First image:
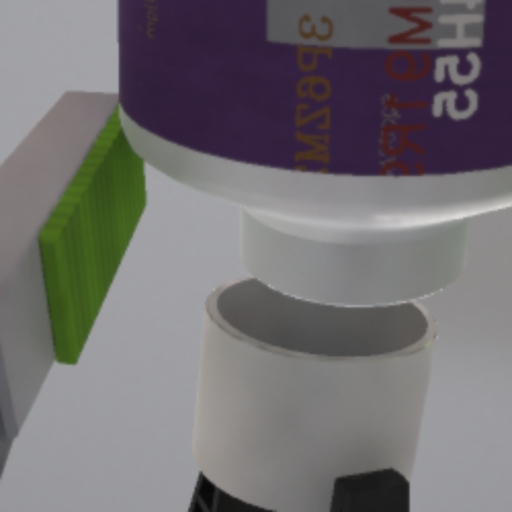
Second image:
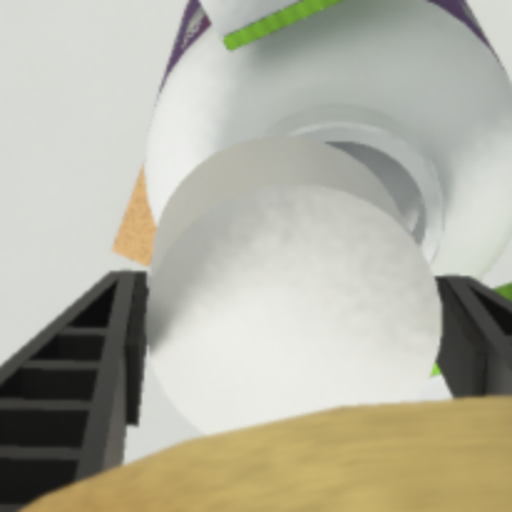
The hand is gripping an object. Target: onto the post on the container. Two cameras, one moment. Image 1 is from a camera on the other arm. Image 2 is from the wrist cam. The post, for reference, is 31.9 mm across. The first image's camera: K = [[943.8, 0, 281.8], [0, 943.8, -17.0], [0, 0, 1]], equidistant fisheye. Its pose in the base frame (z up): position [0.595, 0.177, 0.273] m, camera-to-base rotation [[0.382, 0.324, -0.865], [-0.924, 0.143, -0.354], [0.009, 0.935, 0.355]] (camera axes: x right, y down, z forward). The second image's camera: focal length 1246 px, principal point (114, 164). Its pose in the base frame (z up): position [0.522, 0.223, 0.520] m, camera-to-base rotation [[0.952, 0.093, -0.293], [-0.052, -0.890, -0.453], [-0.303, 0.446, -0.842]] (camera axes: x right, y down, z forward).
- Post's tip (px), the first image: (352, 256)
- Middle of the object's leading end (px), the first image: (322, 311)
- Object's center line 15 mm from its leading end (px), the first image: (311, 396)
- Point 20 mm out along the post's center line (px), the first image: (346, 375)
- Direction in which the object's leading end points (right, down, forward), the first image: [0.11, -0.99, -0.04]
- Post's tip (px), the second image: (338, 222)
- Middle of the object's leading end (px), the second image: (278, 258)
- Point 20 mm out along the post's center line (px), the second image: (343, 280)
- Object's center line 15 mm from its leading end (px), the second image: (285, 294)
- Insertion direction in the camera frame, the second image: [0.13, -0.36, 0.93]
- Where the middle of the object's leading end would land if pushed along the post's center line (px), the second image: (279, 220)
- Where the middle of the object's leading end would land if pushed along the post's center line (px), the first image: (325, 232)

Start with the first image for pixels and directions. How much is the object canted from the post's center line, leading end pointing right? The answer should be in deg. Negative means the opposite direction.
+4

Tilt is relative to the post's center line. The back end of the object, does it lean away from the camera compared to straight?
No

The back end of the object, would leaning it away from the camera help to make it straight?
Yes

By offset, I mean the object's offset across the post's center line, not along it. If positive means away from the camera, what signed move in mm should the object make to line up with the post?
-7.9 mm

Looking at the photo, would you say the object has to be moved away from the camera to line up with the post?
No

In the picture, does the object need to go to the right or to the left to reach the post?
It needs to go to the right.

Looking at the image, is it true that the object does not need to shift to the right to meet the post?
No

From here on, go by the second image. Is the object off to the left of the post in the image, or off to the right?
It's off to the left.

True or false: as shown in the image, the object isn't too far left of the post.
False
